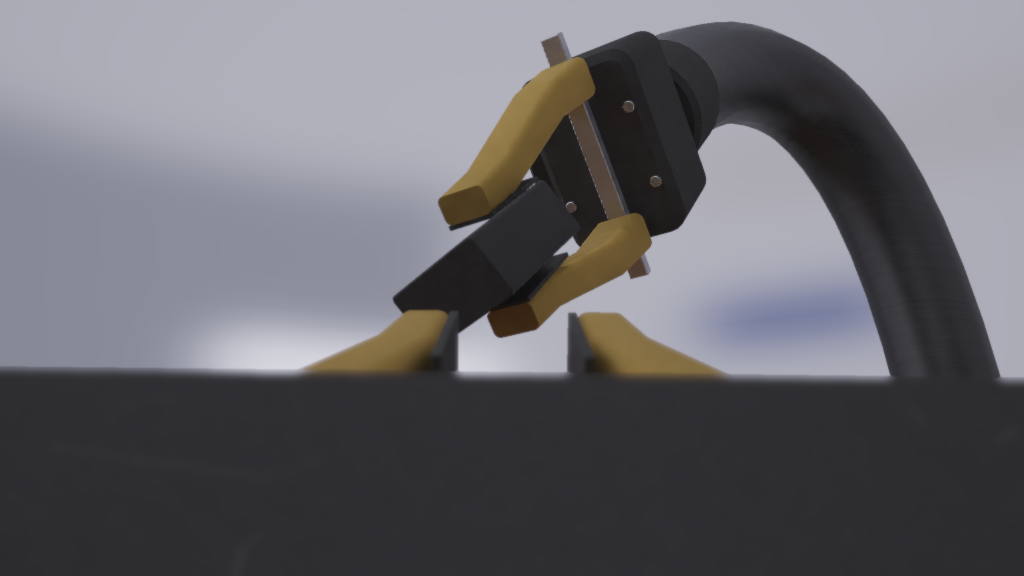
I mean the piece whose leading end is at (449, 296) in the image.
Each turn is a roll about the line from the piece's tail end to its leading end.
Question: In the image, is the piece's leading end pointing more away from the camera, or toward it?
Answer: Toward
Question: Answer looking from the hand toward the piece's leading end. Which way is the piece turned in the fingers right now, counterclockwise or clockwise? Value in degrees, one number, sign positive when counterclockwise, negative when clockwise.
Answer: -19
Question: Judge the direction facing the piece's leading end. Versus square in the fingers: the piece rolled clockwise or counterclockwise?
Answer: Counterclockwise
